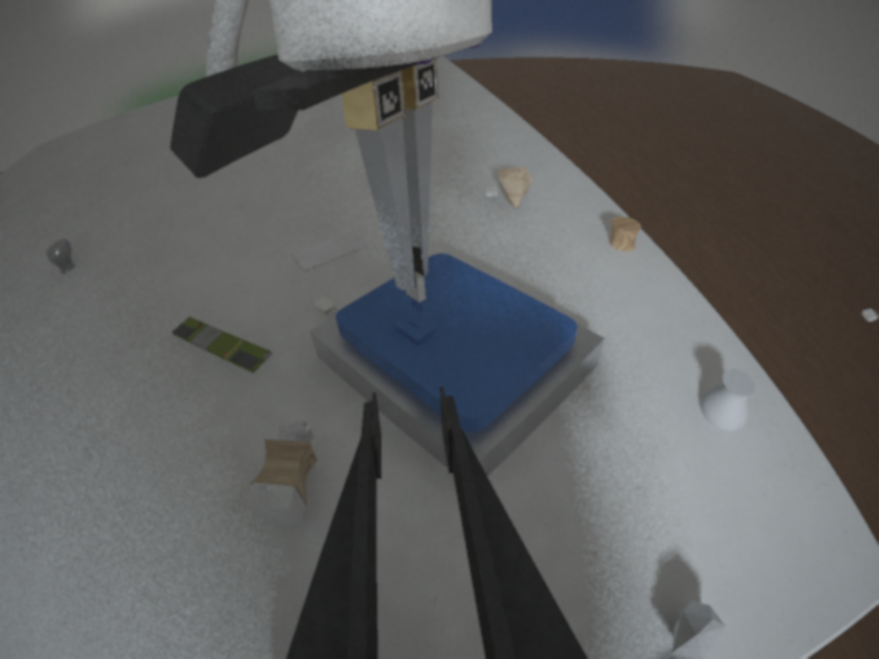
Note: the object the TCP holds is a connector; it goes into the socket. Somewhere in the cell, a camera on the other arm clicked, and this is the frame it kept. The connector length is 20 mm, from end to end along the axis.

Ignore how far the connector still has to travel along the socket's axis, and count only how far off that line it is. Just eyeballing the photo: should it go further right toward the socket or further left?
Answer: It should go further left.
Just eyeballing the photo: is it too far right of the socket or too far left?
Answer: It's too far right.
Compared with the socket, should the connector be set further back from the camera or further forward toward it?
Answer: Further back
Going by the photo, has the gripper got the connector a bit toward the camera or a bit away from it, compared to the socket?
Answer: A bit toward the camera, 2.6 mm.
